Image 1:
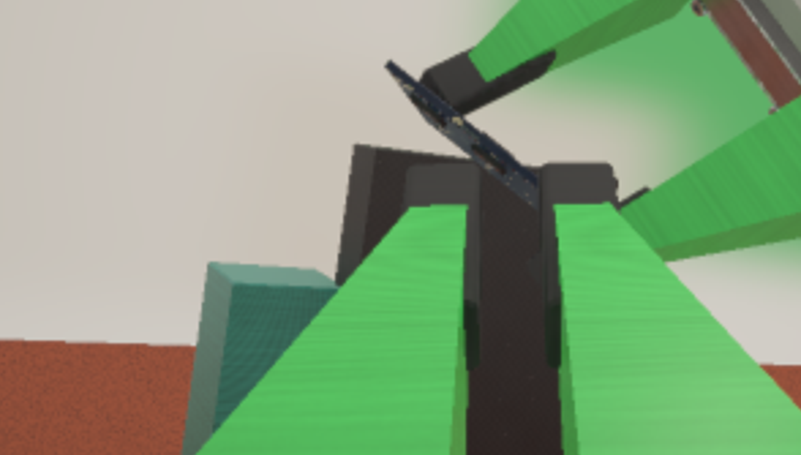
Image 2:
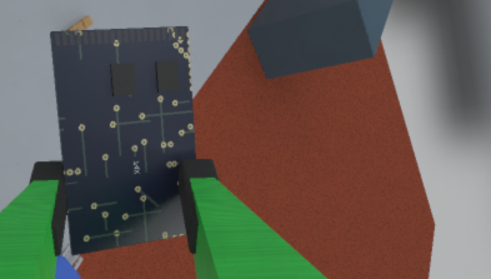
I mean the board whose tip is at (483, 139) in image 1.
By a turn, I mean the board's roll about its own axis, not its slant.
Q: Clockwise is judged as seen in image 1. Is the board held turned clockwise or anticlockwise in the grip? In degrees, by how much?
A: 18° anticlockwise
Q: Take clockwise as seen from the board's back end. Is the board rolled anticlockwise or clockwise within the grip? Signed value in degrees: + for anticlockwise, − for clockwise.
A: -18
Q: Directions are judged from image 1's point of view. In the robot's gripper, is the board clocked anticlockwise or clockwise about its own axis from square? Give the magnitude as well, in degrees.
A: 18° anticlockwise
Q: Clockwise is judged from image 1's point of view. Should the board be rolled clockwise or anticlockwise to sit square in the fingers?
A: Clockwise
